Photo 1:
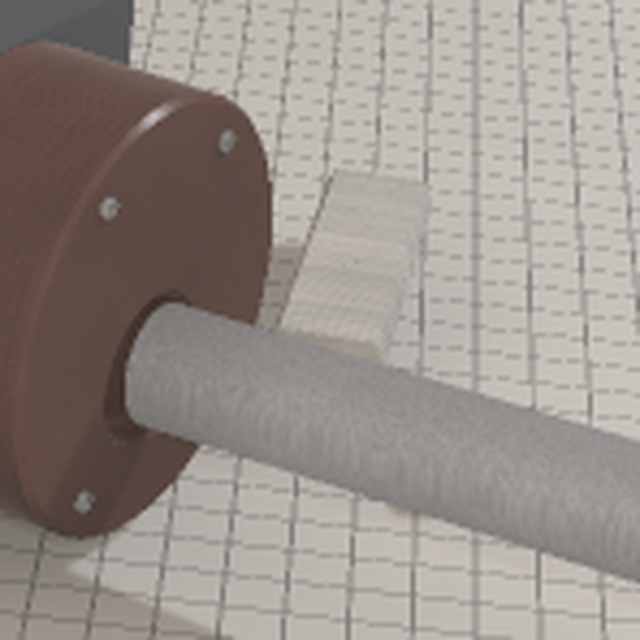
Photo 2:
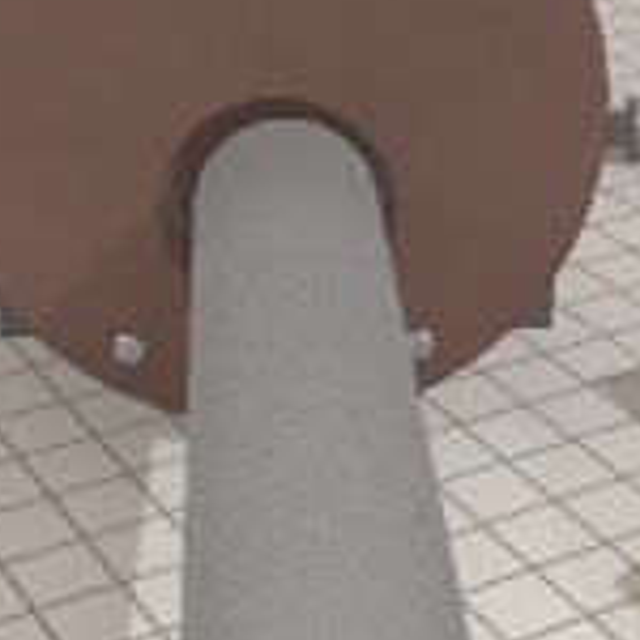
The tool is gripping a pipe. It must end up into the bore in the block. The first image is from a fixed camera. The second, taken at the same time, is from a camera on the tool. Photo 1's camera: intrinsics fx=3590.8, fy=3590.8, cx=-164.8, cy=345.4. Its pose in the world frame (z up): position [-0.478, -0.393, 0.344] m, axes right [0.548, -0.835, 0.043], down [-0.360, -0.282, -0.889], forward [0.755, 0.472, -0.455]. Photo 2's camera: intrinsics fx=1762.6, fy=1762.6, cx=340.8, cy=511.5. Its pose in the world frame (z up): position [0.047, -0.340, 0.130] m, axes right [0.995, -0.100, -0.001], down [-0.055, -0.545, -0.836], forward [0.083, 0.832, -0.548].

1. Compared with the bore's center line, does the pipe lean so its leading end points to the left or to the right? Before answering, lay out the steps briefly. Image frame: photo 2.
Leading end at [286, 207]
50 mm back along its center line: [301, 380]
If it were straight, that would be at [287, 397]
The difference has a component of 13.6 px to the right
At about 9.45 px/mm, that's 13.6 / 9.45 = 1.4 mm
Its tail end leans asin(1.4 / 50) = 2° that way, so its leading end points to the left
So: Left

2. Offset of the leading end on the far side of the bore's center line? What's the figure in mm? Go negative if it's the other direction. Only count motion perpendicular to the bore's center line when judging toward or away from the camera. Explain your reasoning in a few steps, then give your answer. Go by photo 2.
Photo 2: leading end at [286, 207], bore at [276, 212]
Photo 1: leading end at [157, 363], bore at [150, 369]
Let g be the gap along the axis, d the offset away from photo 2's camera, and s the offset to the right in photo 2
s ≈ 1.2 mm
In photo 2 it looks -0.7 mm out along the axis: 0.4 g + 0.92 d - 0.01 s = -0.7
In photo 1 it looks 0.9 mm out along the axis: 0.89 g + 0.22 d + 0.39 s = 0.9
Solving: g = 0.8 mm, d = -1.1 mm
So: -1.1

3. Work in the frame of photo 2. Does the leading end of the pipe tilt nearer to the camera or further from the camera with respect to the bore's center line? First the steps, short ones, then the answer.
Leading end at [286, 207]
50 mm back along its center line: [301, 380]
If it were straight, that would be at [287, 397]
The difference has a component of 16.2 px nearer to the camera
At about 8.26 px/mm, that's 16.2 / 8.26 = 2.0 mm
Its tail end leans asin(2.0 / 50) = 2° that way, so its leading end points further from the camera
So: Further
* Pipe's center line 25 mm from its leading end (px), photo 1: [274, 399]
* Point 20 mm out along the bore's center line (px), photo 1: [241, 403]
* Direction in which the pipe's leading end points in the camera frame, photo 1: [-0.81, -0.26, 0.52]
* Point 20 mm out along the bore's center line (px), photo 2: [276, 280]
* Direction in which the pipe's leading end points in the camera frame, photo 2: [-0.06, -0.51, 0.86]
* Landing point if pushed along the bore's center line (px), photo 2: [286, 205]
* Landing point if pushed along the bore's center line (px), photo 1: [154, 362]
